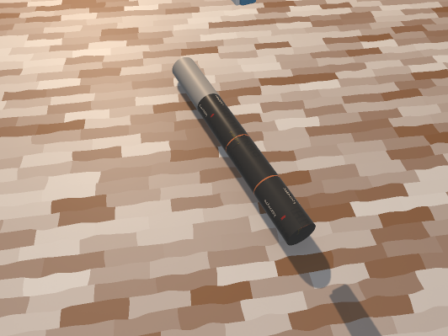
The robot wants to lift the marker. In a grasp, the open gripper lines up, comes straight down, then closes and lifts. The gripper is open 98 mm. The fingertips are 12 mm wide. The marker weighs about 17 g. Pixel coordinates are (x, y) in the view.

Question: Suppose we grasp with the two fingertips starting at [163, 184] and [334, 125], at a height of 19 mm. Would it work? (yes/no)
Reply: no
